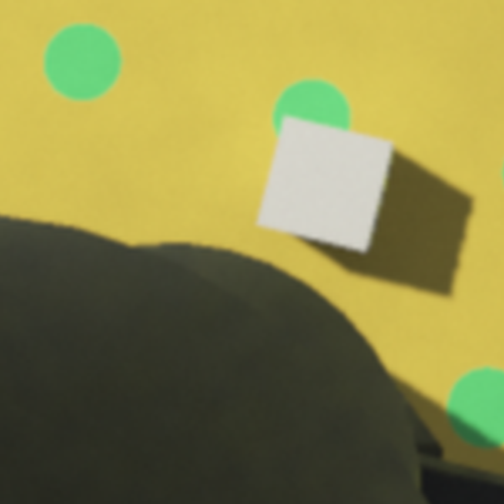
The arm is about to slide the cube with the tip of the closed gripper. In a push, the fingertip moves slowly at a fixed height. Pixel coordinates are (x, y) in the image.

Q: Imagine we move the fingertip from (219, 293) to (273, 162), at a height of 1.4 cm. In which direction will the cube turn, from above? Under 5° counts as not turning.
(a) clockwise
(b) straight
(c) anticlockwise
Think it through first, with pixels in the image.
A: In the image, it goes mostly up.
The center of mass is at (329, 184).
The push's line passes left of the center of mass.
Pushing up, left of the center of mass, turns it clockwise.
Answer: a
